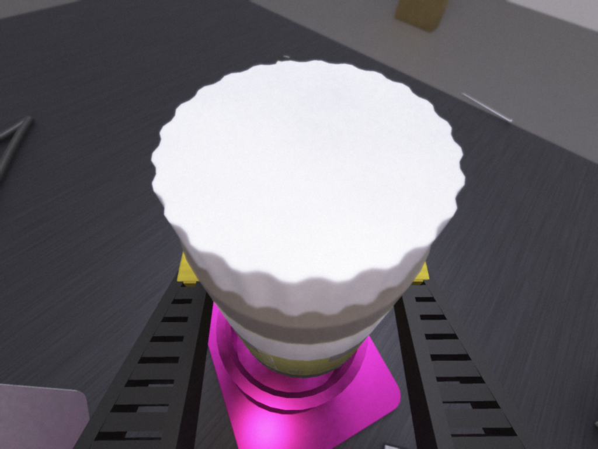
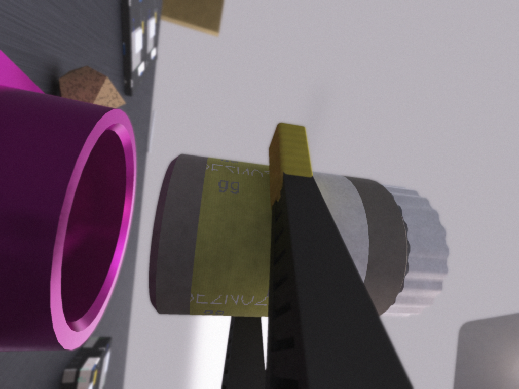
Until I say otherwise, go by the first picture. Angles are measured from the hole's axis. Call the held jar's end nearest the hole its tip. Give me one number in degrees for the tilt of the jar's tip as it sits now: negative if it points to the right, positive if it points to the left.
-5°
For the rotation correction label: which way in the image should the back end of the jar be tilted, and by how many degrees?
Right, 5°
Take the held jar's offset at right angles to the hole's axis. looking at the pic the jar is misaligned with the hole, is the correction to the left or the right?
to the left
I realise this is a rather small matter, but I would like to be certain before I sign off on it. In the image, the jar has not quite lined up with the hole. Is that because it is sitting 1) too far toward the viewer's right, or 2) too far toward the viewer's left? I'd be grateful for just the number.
1
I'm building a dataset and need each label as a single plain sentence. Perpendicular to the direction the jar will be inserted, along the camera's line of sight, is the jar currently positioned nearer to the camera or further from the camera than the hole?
It is positioned further from the camera.
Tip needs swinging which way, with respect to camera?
Toward the camera.
